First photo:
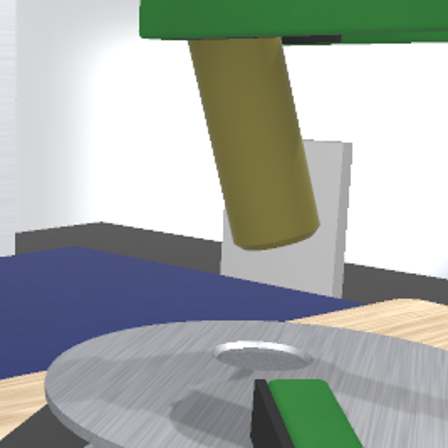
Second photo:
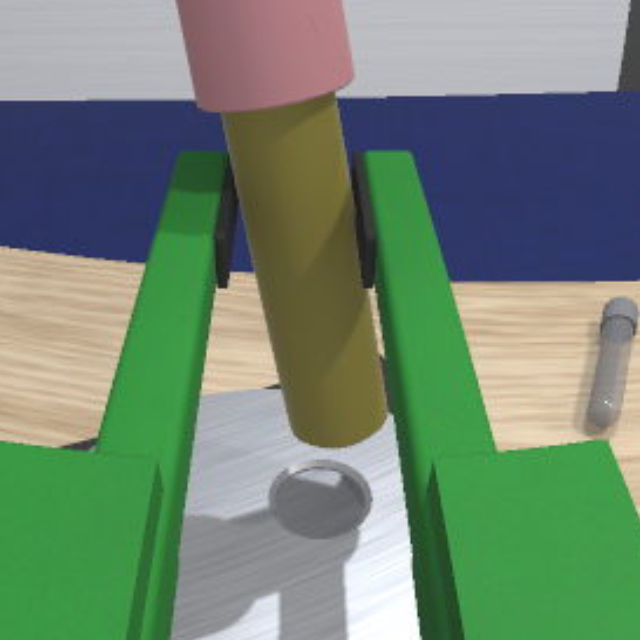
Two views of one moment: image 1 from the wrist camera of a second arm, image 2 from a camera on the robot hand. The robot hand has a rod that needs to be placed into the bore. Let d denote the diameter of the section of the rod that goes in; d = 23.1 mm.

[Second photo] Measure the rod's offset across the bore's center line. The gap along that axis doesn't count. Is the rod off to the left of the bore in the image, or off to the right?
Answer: It's off to the right.

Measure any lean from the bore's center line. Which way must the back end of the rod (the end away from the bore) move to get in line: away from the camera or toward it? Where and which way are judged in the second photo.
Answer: Toward it

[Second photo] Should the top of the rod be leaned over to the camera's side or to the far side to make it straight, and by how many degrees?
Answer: To the camera's side, 11 degrees.

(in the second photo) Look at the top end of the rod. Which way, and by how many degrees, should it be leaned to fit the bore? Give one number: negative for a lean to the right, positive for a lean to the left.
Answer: -11°

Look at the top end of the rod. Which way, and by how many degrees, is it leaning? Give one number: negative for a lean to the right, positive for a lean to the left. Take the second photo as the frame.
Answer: +11°
